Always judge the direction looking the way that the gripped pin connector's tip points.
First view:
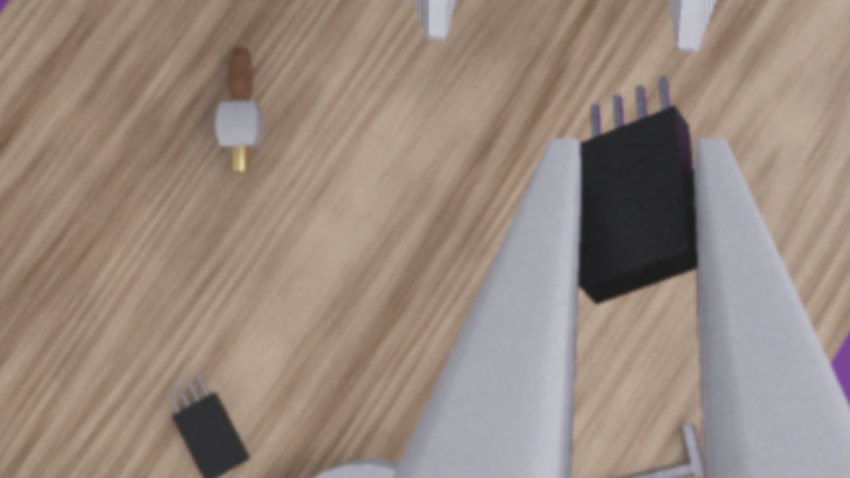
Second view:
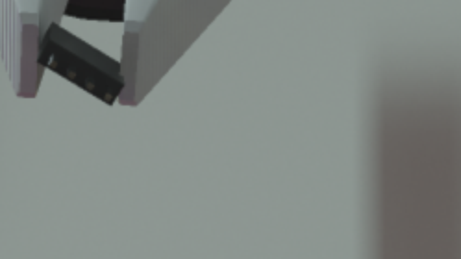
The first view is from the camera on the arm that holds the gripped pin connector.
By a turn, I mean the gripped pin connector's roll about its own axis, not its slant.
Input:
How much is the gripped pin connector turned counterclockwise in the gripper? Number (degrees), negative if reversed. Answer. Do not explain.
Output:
27

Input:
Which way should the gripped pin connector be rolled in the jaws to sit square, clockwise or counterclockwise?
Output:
clockwise
